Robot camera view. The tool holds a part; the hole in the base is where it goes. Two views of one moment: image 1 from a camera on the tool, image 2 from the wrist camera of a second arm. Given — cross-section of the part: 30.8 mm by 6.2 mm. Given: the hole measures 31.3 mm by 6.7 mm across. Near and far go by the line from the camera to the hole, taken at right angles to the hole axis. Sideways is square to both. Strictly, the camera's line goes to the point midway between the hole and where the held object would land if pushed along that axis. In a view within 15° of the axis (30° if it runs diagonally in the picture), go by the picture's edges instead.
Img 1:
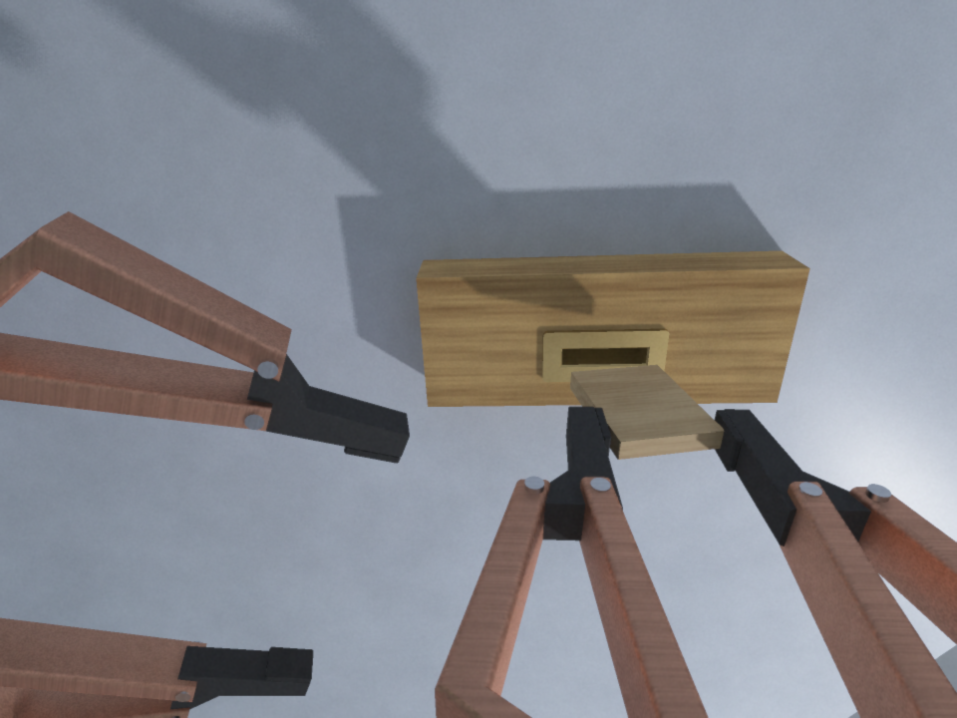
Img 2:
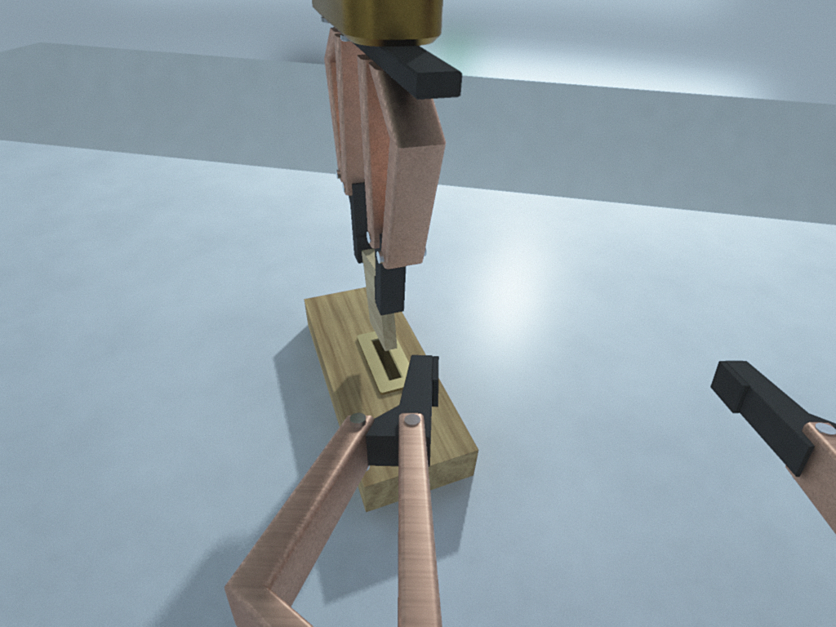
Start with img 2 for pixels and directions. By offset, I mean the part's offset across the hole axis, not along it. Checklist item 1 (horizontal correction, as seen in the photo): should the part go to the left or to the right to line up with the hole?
Right
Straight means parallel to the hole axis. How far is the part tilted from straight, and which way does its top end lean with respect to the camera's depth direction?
11 degrees, top end away from the camera
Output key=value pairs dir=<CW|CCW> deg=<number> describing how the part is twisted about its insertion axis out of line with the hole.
dir=CW deg=2
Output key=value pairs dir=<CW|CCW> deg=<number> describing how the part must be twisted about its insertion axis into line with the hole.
dir=CCW deg=2
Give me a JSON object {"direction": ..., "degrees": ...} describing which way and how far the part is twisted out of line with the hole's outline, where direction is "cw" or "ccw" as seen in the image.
{"direction": "cw", "degrees": 2}
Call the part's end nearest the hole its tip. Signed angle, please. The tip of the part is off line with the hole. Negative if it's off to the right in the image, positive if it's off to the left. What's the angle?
-4°
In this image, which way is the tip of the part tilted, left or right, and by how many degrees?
Right, 4 degrees
